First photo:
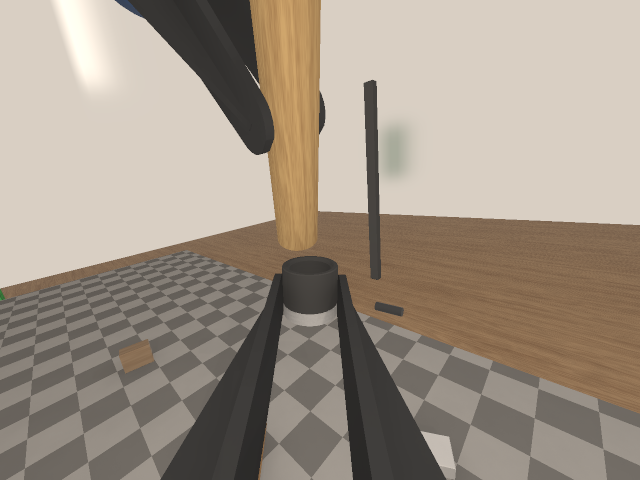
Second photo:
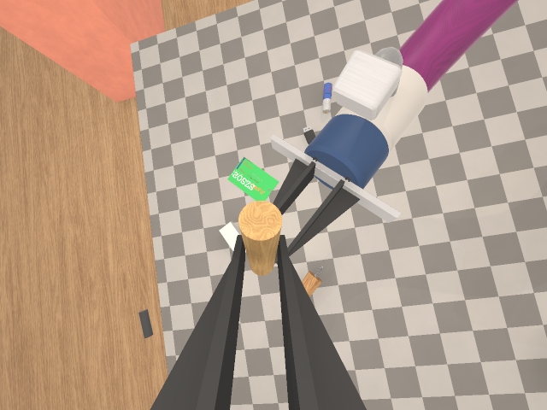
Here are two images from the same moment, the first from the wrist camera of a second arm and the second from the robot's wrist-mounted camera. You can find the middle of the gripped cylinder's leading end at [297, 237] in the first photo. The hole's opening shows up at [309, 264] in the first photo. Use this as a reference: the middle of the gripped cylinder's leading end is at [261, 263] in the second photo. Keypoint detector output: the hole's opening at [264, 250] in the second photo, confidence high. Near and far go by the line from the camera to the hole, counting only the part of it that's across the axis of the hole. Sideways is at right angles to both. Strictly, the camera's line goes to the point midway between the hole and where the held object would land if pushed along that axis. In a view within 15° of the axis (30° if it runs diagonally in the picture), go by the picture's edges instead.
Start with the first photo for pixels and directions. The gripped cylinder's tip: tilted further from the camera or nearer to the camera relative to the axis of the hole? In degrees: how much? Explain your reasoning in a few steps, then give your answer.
If it were straight, the gripped cylinder would be seen about 76° from end-on
It's seen about 51° from end-on
Its rear end leans 76 - 51 = 25° nearer to the camera, so its tip points further from the camera
Final answer: further, 25 deg

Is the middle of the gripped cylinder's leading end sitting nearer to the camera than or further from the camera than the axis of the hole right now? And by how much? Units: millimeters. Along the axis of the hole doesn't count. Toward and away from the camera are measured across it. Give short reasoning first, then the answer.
The first photo: tip at [297, 237], hole at [309, 264]
The second photo: tip at [261, 263], hole at [264, 250]
Let g be the gap along the axis, d the offset away from the first photo's camera, and s the offset to the right in the first photo
s ≈ -5.5 mm
In the first photo it looks 12.6 mm out along the axis: 0.94 g + 0.35 d + 0.01 s = 12.6
In the second photo it looks 8.5 mm across the axis (down is positive): 0.66 d - 0.75 s = 8.5
Solving: g = 11.0 mm, d = 6.6 mm
Final answer: further, 6.6 mm

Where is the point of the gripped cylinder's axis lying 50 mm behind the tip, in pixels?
[291, 122]

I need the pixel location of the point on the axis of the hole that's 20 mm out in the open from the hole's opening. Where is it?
[309, 221]

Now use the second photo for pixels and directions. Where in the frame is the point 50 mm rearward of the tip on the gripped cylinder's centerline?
[261, 242]

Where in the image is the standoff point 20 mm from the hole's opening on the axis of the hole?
[257, 252]

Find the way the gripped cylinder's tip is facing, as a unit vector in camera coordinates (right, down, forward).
[-0.01, 0.45, 0.89]

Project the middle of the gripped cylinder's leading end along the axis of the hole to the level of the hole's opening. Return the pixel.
[265, 261]

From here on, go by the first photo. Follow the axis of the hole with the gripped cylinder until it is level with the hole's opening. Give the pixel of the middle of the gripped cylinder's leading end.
[298, 259]
